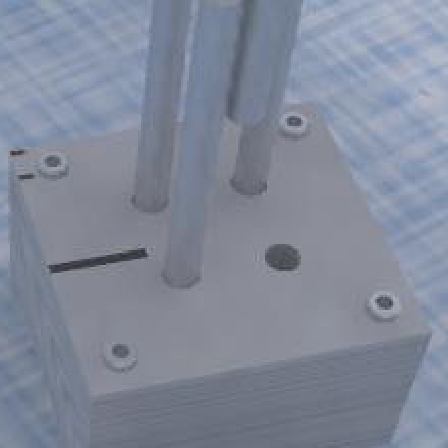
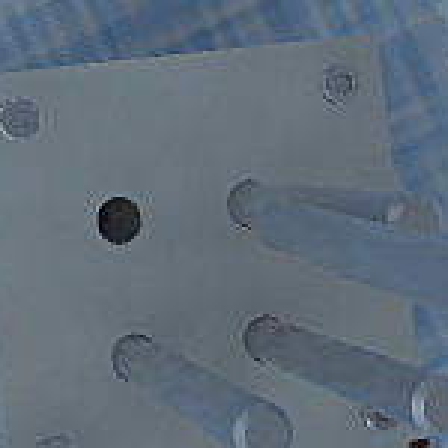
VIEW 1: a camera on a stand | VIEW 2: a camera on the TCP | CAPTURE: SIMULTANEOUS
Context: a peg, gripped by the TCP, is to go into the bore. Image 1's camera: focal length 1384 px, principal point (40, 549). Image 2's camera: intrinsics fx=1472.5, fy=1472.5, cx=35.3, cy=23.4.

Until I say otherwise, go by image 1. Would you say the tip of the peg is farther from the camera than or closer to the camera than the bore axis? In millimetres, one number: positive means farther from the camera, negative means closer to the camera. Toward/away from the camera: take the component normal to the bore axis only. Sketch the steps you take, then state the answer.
Image 1: tip at (243, 117), bore at (283, 257)
Image 2: tip at (278, 224), bore at (119, 220)
Let g be the gap along the axis, d the offset away from image 1's camera, and s the offset to the right in image 1
s ≈ -9.0 mm
In image 1 it looks 16.2 mm out along the axis: 0.7 g + 0.71 d + 0.02 s = 16.2
In image 2 it looks -2.5 mm across the axis (down is positive): 0.99 d - 0.16 s = -2.5
Solving: g = 27.4 mm, d = -4.0 mm
=> -4.0
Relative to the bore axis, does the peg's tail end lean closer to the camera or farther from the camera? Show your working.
If it were straight, the peg would be seen about 50° from end-on
It's seen about 53° from end-on
Its tail end leans 53 - 50 = 3° farther from the camera, so its tip points closer to the camera
=> Farther
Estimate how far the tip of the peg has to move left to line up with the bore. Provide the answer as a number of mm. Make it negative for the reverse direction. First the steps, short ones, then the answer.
Tip at (243, 117), bore at (283, 257)
Gap along the axis ≈ 27.3 mm
Pushed straight in, it lands at (217, 266)
Its miss has a component of 62.6 px left
Scale that way ≈ 6.92 px/mm
Offset = 62.6 / 6.92 = 9.0 mm
=> -9.0
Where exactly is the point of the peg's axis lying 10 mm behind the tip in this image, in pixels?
(255, 49)
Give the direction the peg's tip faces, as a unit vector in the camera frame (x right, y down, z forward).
[-0.02, 0.57, 0.82]
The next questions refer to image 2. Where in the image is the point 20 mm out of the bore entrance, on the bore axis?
(161, 228)
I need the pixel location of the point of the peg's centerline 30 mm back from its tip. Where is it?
(397, 261)
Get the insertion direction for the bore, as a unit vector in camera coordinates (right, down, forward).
[-0.16, 0.09, 0.98]
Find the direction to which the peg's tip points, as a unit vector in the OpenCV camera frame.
[-0.14, 0.04, 0.99]
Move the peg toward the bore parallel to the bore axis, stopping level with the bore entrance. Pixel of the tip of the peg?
(203, 214)
